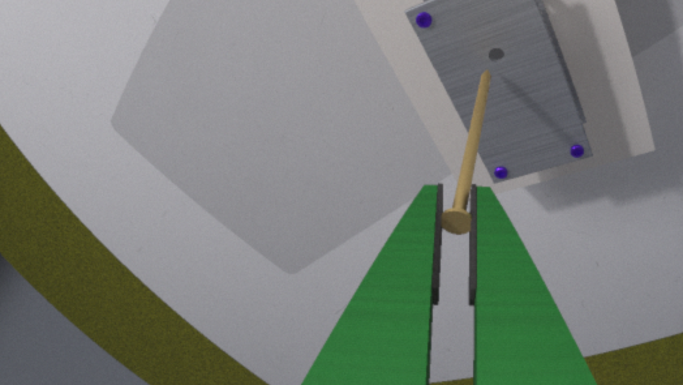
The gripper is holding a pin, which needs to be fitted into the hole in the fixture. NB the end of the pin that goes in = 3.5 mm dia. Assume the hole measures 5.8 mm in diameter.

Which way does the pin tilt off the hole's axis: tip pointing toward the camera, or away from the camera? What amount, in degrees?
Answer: Toward, 1°
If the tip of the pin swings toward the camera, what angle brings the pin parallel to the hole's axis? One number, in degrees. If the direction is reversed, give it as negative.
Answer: -1
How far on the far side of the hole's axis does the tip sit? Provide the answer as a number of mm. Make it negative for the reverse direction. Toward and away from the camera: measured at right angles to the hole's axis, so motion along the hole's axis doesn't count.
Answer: 4.1
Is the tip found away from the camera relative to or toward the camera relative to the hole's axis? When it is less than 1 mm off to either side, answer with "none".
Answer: Away
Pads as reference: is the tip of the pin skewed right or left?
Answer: Right
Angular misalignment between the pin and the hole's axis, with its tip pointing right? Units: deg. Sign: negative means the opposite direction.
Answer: 1
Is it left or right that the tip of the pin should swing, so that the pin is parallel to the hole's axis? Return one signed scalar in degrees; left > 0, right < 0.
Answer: 1
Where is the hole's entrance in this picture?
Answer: (496, 55)
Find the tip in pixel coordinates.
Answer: (487, 70)
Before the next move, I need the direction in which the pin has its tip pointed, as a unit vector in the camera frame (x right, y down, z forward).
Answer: [0.14, -0.62, 0.77]
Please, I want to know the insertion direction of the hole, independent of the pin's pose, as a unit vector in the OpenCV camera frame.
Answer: [0.12, -0.61, 0.78]
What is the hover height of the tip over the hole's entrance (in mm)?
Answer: 4.6 mm
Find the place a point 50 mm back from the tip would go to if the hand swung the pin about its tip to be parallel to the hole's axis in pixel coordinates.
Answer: (475, 151)
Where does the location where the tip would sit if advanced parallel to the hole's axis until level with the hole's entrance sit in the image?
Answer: (488, 64)
